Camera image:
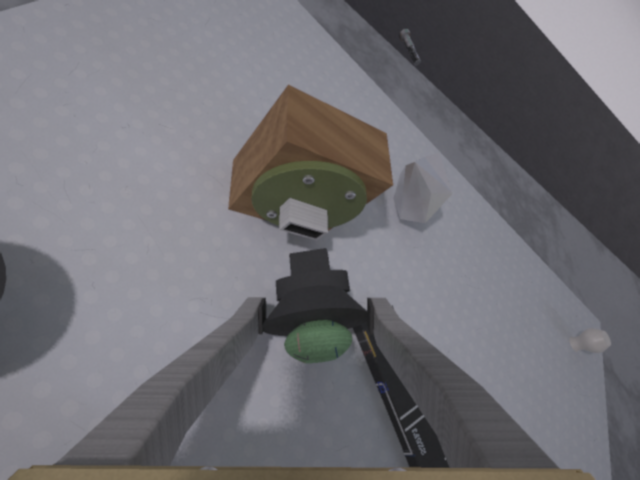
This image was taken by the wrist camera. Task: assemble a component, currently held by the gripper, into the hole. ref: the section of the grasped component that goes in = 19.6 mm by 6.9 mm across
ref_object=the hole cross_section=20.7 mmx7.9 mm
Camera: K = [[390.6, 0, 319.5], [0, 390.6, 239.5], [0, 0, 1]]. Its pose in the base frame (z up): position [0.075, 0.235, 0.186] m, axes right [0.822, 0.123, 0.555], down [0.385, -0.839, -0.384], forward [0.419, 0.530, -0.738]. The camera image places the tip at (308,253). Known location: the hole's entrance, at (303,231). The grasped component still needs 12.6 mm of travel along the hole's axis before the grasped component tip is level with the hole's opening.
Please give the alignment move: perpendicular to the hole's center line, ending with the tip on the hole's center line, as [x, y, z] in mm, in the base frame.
[-2.2, -0.4, -1.2]
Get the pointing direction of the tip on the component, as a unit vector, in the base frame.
[-0.25, 0.97, -0.04]
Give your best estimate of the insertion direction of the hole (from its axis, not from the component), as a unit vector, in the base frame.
[-0.17, 0.99, 0.00]
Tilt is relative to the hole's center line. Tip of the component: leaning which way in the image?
Left
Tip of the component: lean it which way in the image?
Right
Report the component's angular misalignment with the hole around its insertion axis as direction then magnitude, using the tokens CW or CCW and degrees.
CCW 40.3
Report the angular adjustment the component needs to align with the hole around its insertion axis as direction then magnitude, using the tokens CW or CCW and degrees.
CW 40.3
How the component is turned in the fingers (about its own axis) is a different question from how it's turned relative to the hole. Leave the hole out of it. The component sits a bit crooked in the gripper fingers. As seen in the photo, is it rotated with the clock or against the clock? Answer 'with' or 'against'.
against
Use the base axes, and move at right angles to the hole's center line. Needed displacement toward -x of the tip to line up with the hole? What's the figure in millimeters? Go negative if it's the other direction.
+2
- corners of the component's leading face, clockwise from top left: (289,253), (325,247), (327,252), (292,258)
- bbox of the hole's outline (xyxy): [283, 223, 324, 238]
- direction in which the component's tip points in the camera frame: [-0.11, -0.89, 0.44]
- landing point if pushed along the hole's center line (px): (308,231)
